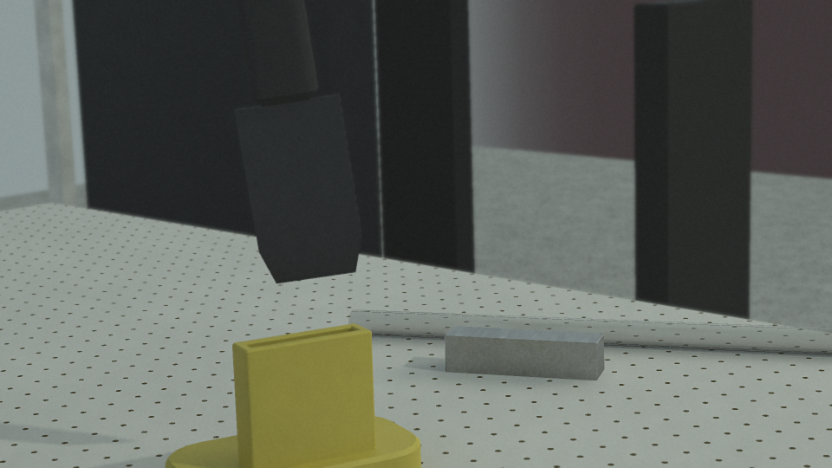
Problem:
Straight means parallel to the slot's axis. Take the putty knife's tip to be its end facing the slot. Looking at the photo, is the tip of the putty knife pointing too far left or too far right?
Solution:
It's pointing too far right.

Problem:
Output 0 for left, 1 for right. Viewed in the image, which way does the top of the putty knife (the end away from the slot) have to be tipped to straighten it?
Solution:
1

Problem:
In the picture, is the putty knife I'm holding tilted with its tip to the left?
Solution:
No

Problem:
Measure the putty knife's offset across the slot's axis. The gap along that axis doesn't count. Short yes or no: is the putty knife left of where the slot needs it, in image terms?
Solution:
No

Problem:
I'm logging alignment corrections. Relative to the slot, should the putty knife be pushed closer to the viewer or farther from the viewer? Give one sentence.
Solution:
It should be pushed closer to the viewer.

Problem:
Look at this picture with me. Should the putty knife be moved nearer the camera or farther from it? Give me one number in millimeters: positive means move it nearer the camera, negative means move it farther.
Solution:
+10.2 mm
